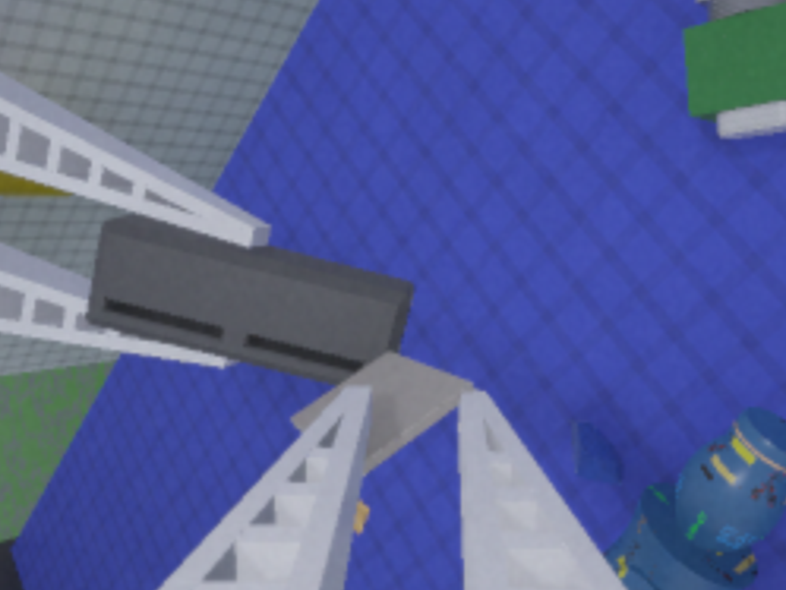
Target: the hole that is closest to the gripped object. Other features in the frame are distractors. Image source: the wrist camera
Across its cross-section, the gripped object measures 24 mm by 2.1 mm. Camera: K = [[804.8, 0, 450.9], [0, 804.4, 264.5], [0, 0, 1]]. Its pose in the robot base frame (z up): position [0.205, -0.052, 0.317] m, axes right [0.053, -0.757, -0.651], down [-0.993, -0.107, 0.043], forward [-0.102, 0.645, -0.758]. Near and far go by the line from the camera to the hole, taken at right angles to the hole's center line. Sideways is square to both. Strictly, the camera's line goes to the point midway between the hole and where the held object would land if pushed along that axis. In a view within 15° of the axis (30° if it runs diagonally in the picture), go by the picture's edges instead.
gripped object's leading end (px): (343, 387)
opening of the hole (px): (304, 354)
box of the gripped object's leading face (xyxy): [289, 350, 392, 426]
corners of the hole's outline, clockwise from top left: (248, 334), (362, 363), (360, 374), (245, 345)
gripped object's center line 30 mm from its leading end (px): (414, 424)
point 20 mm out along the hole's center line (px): (282, 385)
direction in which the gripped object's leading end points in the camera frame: [-0.51, -0.08, 0.85]
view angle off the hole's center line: 20 degrees
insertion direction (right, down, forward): [0.02, -0.17, 0.99]
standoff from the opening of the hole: 6.2 mm
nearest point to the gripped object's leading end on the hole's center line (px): (298, 363)
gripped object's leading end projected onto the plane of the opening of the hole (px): (347, 378)
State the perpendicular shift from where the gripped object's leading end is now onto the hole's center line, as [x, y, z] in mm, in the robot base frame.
[4.5, 6.8, 6.0]
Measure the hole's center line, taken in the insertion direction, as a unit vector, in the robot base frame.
[0.07, 0.64, -0.77]
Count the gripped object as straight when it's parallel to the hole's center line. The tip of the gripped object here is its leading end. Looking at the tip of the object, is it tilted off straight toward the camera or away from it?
Away
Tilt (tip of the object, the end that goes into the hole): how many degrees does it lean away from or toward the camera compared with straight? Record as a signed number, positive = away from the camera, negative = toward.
21°
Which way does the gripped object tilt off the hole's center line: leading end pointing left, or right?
left
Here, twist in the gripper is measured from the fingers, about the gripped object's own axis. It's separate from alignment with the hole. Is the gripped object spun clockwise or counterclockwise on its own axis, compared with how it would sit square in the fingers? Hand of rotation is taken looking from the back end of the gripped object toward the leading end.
counterclockwise
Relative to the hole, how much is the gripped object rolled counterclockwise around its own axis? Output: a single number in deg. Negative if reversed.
40
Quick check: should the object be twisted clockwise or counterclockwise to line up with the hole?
clockwise
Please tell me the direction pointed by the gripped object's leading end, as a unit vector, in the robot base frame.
[-0.04, 0.95, -0.32]
